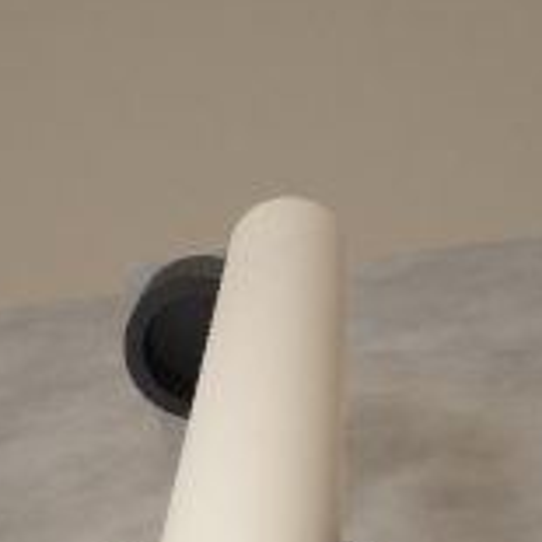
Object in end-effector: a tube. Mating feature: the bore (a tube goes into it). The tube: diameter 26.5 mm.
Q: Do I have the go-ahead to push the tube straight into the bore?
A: Not yet. Tilt the tube's rear end 5° to the right and 17° toward the top of the picture, pivoting on its leading end. Move the tube 21 mm to the left and 25 mm toward the bottom of the picture. Then guide it straight in.
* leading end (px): x=288, y=254
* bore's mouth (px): x=197, y=350
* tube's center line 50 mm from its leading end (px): x=271, y=393
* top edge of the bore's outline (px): x=196, y=295
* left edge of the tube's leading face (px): x=229, y=251
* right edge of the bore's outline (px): x=253, y=351
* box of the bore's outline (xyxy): [142, 295, 252, 402]

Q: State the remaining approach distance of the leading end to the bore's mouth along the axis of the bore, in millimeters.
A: Hard to tell from this far: roughly 0 to 16 mm. A closer look would settle it.
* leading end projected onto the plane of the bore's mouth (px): x=287, y=248
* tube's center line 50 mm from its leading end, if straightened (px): x=297, y=316
